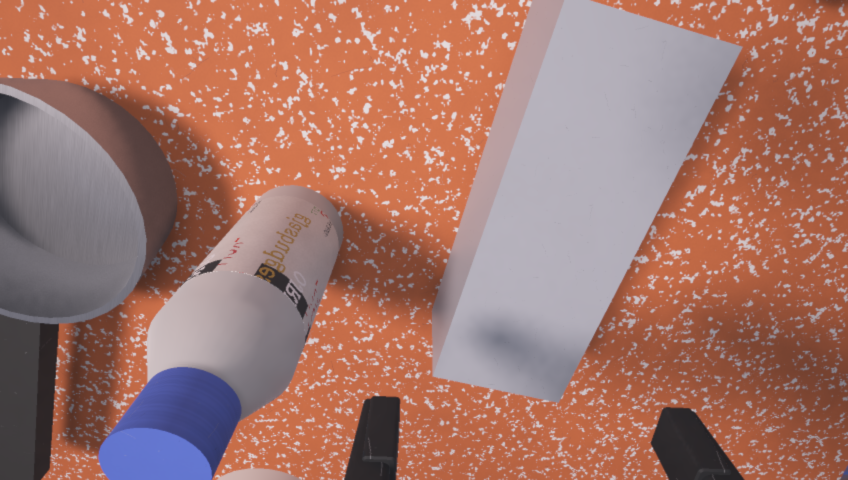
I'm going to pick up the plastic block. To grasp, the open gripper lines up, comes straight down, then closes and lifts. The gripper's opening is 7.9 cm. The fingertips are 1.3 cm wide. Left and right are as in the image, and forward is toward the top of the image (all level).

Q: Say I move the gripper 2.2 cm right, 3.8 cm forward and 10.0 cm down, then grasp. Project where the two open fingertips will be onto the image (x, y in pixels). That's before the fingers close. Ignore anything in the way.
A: (458, 187) and (630, 195)

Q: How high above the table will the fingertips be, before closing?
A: 1.9 cm

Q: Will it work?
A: Yes.

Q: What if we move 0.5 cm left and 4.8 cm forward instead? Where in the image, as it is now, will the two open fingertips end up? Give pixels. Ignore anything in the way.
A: (375, 282) and (673, 294)

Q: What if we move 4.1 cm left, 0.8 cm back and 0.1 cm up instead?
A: (268, 436) and (520, 446)

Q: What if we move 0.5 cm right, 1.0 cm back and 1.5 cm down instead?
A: (418, 405) and (647, 413)

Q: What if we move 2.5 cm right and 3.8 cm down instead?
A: (470, 338) and (678, 347)

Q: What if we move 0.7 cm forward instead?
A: (399, 397) and (660, 407)

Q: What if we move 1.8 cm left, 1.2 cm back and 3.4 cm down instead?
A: (359, 370) and (565, 378)
